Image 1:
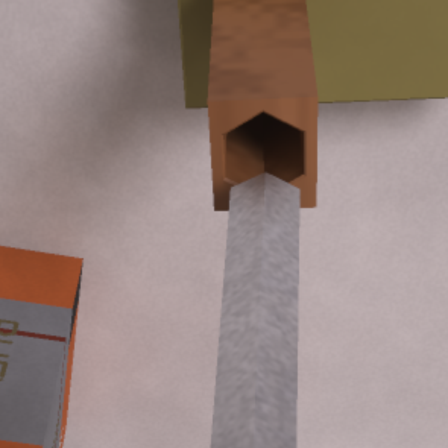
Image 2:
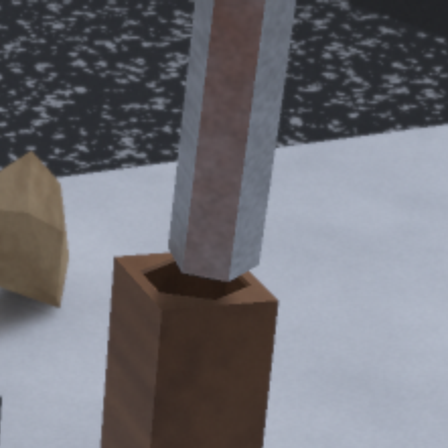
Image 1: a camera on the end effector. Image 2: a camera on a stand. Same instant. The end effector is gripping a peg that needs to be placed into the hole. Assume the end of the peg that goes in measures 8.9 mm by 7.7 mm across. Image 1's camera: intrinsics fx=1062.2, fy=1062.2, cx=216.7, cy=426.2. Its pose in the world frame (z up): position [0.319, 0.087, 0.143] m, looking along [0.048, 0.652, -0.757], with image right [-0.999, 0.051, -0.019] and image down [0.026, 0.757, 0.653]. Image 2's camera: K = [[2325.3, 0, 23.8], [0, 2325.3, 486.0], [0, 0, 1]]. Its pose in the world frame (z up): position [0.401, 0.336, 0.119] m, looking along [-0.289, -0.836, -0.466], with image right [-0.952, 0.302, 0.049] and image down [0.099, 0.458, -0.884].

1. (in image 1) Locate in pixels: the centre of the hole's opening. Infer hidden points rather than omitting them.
(263, 156)
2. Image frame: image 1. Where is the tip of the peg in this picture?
(265, 201)
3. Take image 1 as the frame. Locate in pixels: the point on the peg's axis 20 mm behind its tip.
(259, 329)
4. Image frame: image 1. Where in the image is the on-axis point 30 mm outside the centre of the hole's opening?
(268, 307)
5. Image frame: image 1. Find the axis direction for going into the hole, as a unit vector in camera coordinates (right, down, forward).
[0.02, -0.65, 0.76]
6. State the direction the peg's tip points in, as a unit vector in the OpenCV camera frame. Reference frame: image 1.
[0.06, -0.78, 0.63]
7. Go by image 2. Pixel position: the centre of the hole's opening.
(195, 278)
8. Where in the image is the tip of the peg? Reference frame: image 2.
(212, 260)
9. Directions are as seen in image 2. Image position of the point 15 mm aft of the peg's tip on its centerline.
(230, 121)
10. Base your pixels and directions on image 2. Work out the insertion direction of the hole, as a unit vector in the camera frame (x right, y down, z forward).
[-0.05, 0.88, 0.47]
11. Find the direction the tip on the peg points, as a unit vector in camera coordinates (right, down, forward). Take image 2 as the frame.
[-0.06, 0.78, 0.62]
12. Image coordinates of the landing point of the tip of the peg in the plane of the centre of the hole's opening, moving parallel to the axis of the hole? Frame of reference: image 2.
(209, 293)
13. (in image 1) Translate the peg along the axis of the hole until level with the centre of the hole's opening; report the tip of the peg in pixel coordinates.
(264, 187)
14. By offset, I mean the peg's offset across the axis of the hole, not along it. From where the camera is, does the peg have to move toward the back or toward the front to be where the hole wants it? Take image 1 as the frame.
front
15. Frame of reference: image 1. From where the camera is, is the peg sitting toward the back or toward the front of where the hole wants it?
back
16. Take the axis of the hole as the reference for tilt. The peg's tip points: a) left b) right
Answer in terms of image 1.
b
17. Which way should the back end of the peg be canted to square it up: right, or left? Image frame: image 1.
It should be canted right.
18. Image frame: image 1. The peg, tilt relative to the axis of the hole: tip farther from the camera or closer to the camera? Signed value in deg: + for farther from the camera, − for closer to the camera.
-10
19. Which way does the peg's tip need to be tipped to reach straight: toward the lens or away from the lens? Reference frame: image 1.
Away from the lens, by 10°.
